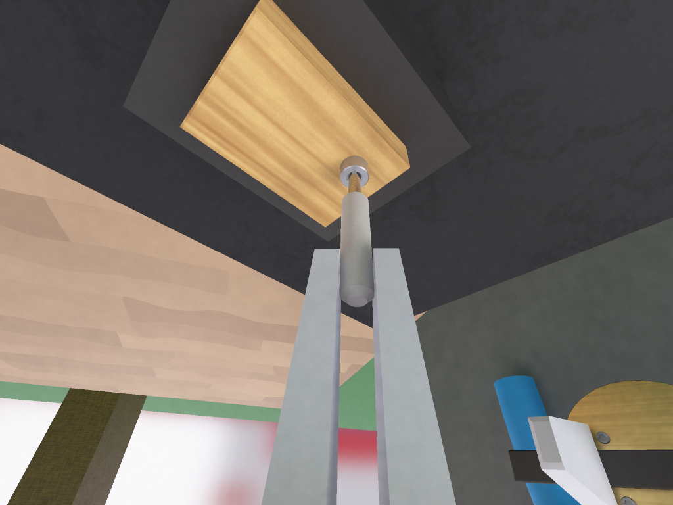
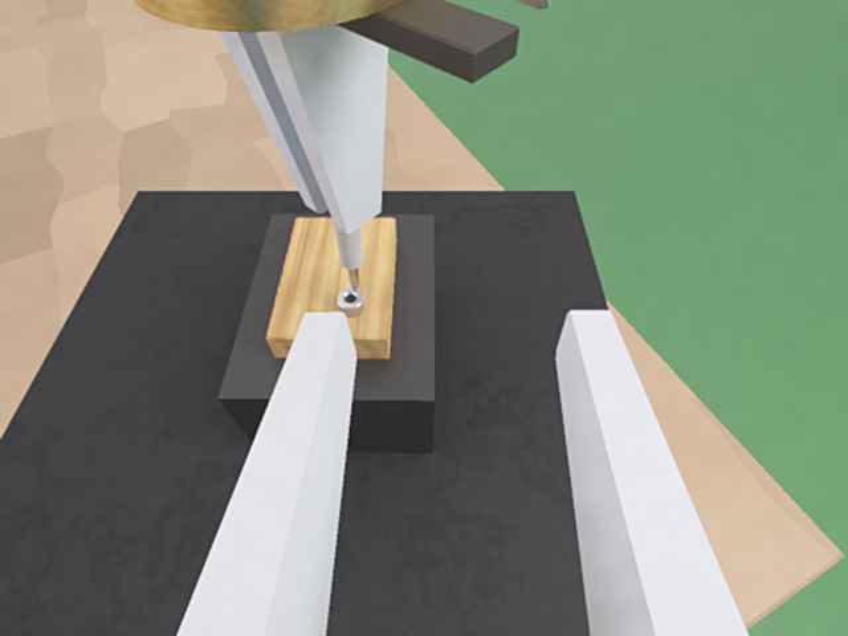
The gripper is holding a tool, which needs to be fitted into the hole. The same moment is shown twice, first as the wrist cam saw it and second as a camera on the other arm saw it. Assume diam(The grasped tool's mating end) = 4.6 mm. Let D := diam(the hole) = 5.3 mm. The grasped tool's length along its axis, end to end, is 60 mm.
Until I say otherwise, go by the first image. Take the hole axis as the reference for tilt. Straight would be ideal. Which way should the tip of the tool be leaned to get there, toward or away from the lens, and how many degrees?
Toward the lens, 2.1°
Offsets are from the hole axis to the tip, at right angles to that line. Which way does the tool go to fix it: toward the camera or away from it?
Away from the camera, 3.8 mm.
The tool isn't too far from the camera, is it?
No, it isn't.
